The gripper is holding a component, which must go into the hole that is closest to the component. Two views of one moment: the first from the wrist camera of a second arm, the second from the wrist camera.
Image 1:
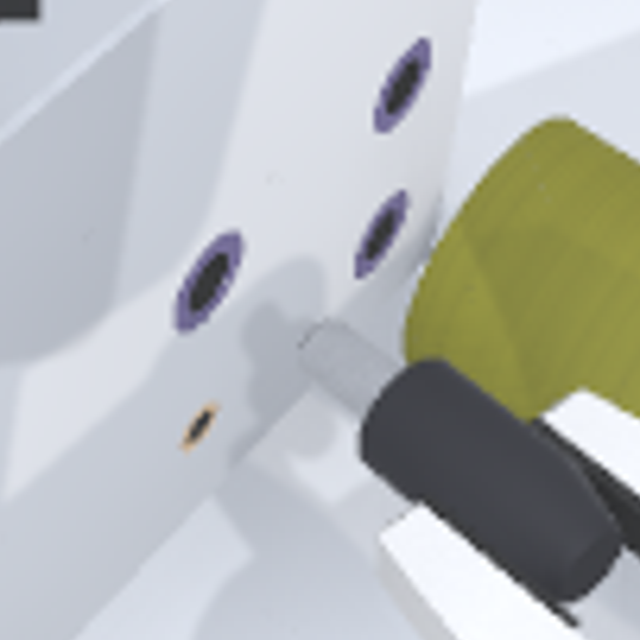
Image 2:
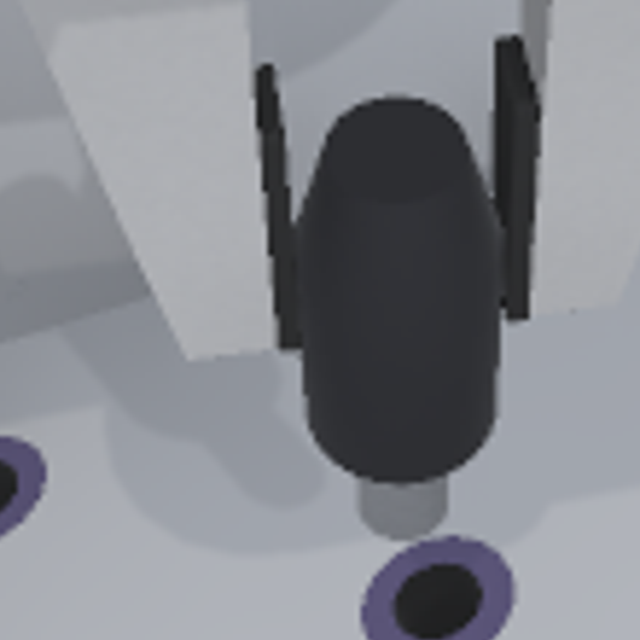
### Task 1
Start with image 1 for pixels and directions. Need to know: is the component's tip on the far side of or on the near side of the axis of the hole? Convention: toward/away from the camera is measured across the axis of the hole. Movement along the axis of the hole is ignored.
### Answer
near side
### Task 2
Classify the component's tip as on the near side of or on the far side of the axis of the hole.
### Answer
near side
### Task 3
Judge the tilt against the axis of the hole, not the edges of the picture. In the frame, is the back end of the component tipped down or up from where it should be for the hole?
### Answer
down
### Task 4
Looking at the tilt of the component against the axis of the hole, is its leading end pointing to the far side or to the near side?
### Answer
far side
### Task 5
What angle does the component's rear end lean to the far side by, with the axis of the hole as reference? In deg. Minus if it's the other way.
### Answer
-14
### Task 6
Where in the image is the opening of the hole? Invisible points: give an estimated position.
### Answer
[208, 282]
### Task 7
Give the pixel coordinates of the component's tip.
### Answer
[317, 340]
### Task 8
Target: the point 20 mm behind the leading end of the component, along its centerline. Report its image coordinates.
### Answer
[482, 475]
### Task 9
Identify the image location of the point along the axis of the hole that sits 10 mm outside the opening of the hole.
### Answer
[301, 338]
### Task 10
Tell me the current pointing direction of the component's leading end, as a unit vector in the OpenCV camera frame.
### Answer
[-0.55, -0.54, 0.63]
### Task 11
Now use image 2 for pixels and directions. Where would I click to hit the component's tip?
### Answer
[403, 509]
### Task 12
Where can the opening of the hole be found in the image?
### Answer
[437, 601]
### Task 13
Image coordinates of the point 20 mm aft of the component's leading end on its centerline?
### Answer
[399, 305]
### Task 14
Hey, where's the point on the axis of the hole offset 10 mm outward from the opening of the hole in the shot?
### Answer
[396, 508]
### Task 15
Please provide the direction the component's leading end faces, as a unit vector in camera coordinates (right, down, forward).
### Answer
[0.01, 0.64, 0.77]
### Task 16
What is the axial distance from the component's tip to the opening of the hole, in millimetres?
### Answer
12.0
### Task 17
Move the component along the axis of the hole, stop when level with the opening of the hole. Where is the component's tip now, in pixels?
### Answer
[452, 621]
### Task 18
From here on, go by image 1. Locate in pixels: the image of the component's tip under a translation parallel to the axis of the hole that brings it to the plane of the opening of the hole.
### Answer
[204, 273]
